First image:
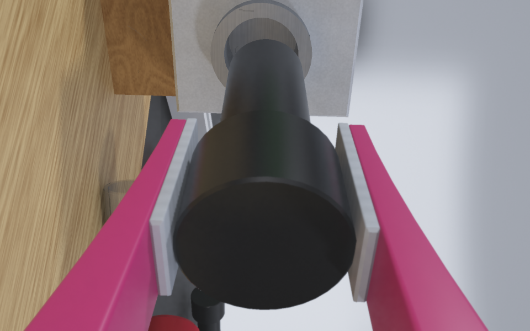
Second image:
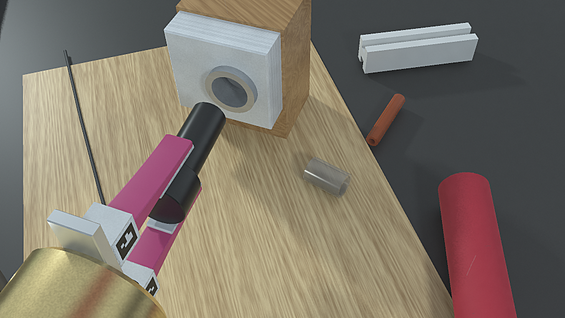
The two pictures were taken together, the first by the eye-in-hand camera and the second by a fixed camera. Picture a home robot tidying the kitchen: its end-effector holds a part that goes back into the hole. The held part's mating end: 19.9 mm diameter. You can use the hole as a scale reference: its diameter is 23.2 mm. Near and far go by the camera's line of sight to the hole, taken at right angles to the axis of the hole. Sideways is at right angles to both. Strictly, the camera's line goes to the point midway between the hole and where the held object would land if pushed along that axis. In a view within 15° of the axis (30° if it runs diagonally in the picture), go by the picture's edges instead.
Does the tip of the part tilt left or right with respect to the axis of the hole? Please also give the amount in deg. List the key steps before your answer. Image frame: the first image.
Tip at x=265, y=73
50 mm back along its center line: x=264, y=183
If it were straight, that would be at x=261, y=168
The difference has a component of 4.8 px right
At about 5.49 px/mm, that's 4.8 / 5.49 = 0.9 mm
Its rear end leans asin(0.9 / 50) = 1° that way, so its tip points left
Final answer: 1 degree left
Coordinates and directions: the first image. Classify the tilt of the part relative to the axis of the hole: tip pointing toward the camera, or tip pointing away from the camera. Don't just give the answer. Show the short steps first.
If it were straight, the part would be seen about 20° from end-on
It's seen about 24° from end-on
Its rear end leans 24 - 20 = 4° away from the camera, so its tip points toward the camera
Final answer: Toward
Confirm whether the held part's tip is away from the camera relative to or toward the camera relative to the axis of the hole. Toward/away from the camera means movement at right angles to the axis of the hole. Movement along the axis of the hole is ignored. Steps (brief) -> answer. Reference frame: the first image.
The first image: tip at x=265, y=73, hole at x=261, y=55
The second image: tip at x=210, y=113, hole at x=229, y=92
Let g be the gap along the axis, d the offset away from the first image's camera, and s the offset to the right in the first image
s ≈ 1.6 mm
In the first image it looks 4.5 mm out along the axis: 0.31 g + 0.95 d - 0.02 s = 4.5
In the second image it looks 15.7 mm out along the axis: 0.77 g - 0.28 d - 0.58 s = 15.7
Solving: g = 20.9 mm, d = -2.0 mm
Final answer: Toward
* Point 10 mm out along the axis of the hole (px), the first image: x=260, y=66
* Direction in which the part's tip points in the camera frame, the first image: [0.01, -0.57, 0.82]
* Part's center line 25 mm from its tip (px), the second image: x=192, y=145
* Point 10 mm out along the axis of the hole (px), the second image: x=222, y=103
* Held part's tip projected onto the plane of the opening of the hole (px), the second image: x=226, y=89
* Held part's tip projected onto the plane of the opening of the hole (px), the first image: x=266, y=49
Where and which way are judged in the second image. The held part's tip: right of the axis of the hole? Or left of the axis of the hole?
Left
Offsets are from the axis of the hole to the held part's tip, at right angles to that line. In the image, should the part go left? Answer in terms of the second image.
No
